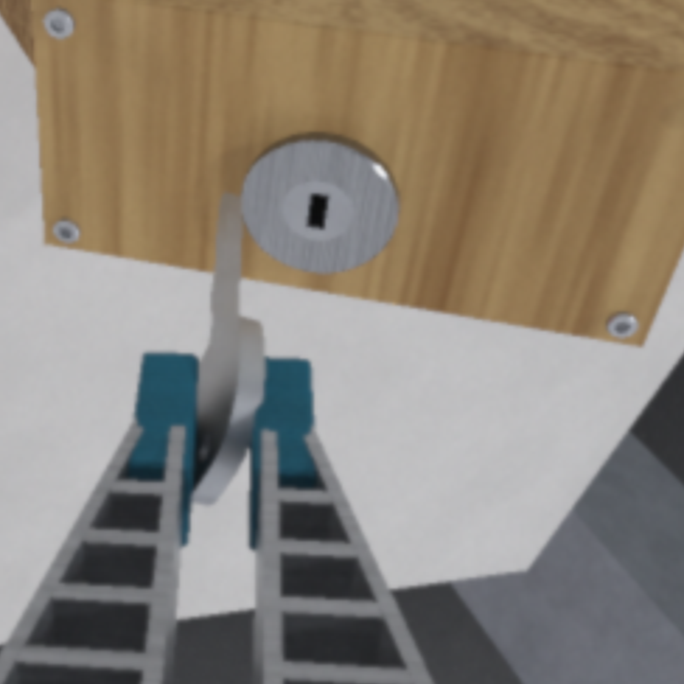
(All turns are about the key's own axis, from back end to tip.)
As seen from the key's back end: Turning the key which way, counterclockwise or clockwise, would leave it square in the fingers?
Counterclockwise

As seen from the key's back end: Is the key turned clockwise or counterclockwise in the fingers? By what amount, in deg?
Clockwise, 19 degrees

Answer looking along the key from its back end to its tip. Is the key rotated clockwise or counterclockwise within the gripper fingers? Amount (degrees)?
Clockwise, 19 degrees
